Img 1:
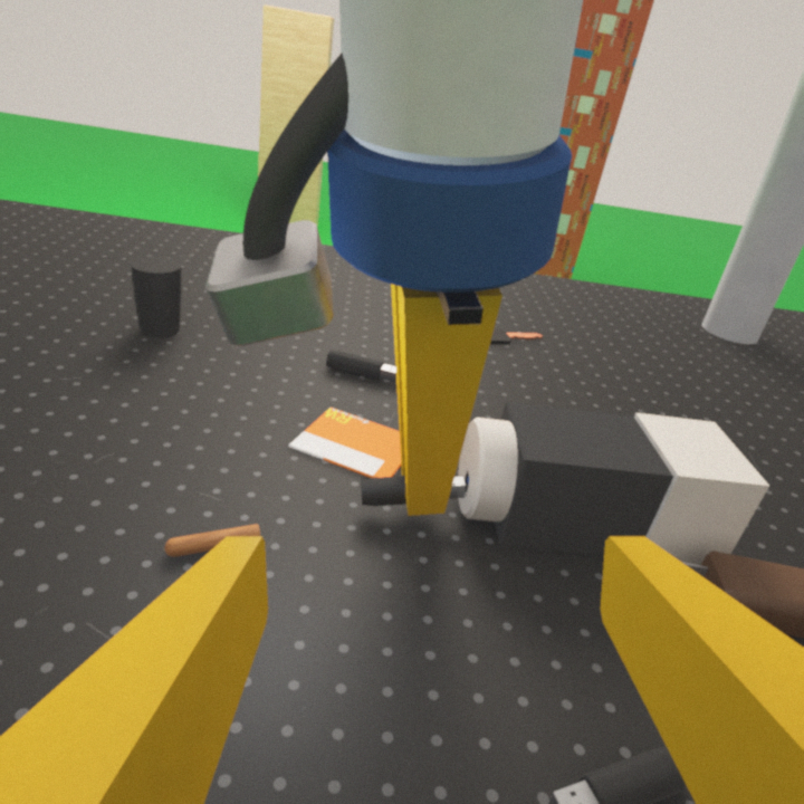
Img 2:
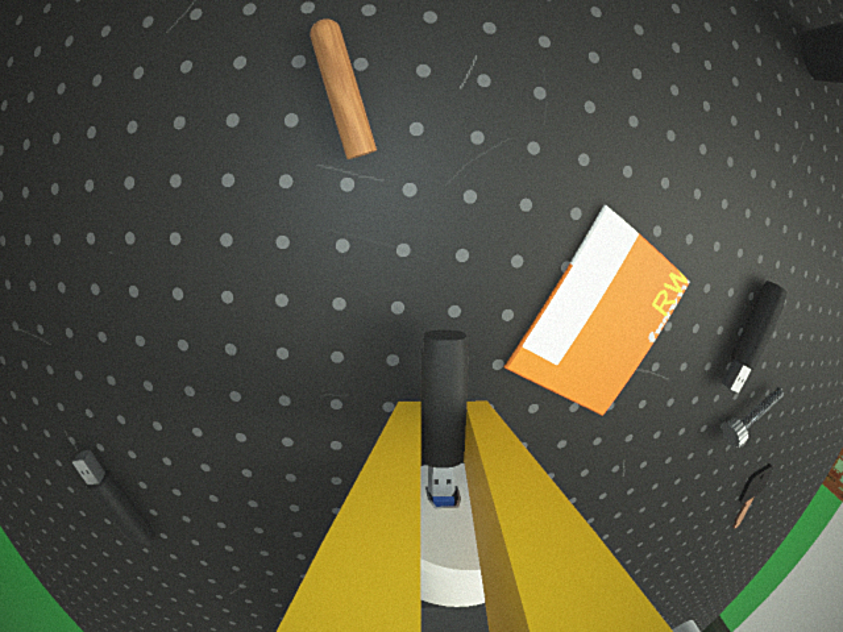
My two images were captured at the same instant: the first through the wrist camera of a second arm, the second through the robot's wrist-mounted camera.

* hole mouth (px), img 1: (466, 481)
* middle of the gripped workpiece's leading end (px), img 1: (463, 486)
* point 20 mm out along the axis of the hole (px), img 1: (425, 477)
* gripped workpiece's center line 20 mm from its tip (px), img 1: (422, 488)
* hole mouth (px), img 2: (444, 497)
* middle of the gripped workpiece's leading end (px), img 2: (441, 489)
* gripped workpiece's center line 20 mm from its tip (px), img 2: (443, 433)
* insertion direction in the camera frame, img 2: [-0.11, 0.94, 0.32]
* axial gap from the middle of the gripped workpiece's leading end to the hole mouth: 1.0 mm
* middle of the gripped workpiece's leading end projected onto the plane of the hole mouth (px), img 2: (441, 491)
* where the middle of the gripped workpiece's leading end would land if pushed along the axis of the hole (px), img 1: (465, 486)
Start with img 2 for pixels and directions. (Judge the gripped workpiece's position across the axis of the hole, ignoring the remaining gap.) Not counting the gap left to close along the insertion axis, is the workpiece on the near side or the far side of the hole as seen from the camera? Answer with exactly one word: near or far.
far
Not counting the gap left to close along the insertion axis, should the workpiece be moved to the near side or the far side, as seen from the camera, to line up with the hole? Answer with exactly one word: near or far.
near
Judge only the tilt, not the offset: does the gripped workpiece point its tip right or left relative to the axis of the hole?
right
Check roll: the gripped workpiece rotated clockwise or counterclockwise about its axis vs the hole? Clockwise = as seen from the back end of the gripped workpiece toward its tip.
clockwise
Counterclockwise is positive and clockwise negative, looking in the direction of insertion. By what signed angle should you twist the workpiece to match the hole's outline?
+7°
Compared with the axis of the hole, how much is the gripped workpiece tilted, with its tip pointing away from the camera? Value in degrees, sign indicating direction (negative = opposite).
-6
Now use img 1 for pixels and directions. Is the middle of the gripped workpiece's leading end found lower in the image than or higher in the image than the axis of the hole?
lower
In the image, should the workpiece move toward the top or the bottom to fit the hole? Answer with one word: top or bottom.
top
